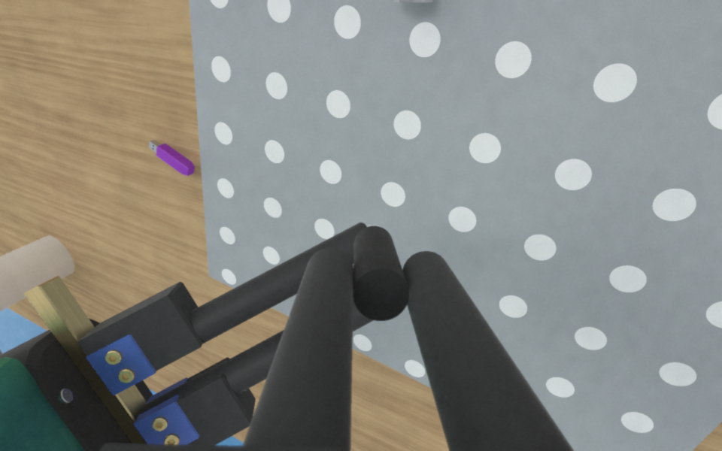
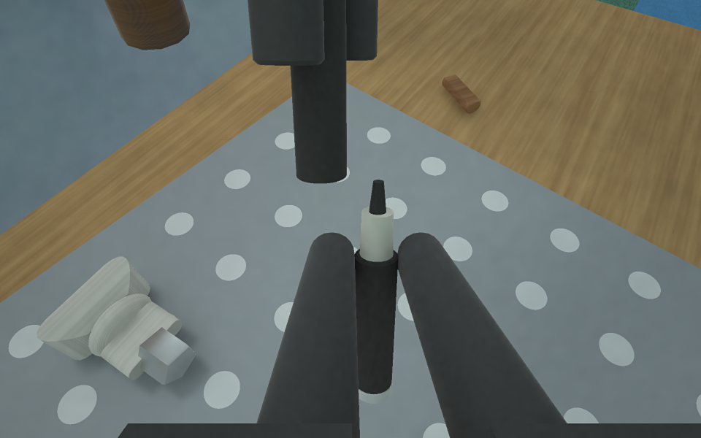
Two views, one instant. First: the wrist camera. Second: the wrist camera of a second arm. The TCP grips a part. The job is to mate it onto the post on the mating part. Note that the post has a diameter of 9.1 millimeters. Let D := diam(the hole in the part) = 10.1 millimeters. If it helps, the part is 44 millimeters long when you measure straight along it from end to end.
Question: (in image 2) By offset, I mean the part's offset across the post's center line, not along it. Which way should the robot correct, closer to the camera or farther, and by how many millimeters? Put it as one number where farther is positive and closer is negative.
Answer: -4.0 mm
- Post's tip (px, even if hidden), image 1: [381, 286]
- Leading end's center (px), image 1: [373, 244]
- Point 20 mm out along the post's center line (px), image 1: [385, 310]
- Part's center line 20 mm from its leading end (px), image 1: [376, 263]
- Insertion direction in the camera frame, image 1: [-0.01, -0.22, 0.97]
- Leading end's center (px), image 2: [321, 176]
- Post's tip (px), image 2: [378, 181]
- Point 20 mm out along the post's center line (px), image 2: [380, 99]
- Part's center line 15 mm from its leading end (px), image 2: [319, 117]
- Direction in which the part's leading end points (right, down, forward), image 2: [0.00, 0.92, 0.40]
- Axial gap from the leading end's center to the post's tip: 0.1 mm
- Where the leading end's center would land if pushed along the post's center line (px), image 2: [321, 176]
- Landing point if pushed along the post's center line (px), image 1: [373, 244]
